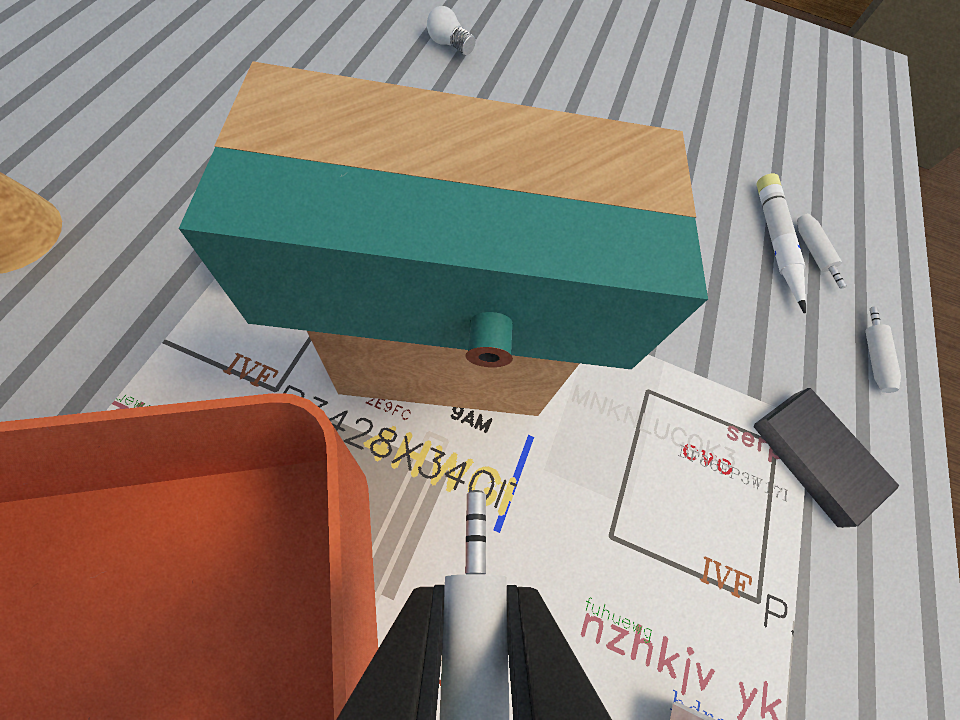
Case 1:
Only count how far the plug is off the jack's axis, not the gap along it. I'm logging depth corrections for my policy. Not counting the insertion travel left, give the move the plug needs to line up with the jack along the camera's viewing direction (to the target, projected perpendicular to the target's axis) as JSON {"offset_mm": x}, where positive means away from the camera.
{"offset_mm": -4.2}
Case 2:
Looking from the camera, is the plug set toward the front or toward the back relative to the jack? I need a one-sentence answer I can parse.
It is set toward the back.
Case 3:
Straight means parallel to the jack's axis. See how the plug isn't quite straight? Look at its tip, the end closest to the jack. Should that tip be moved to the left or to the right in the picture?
Right
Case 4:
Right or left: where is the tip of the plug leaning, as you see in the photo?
left
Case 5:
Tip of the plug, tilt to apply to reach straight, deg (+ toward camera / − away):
6°
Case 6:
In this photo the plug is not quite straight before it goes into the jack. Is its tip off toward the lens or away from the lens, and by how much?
Away from the lens, 6°
